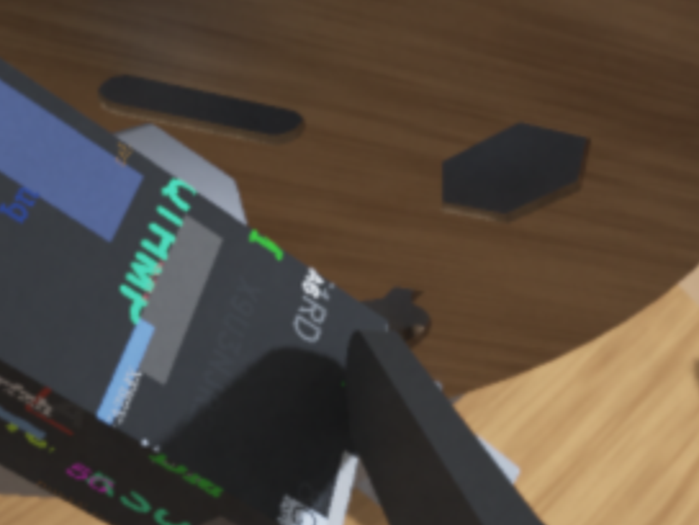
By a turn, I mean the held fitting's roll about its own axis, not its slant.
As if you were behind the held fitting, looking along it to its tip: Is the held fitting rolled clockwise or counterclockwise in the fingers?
Clockwise
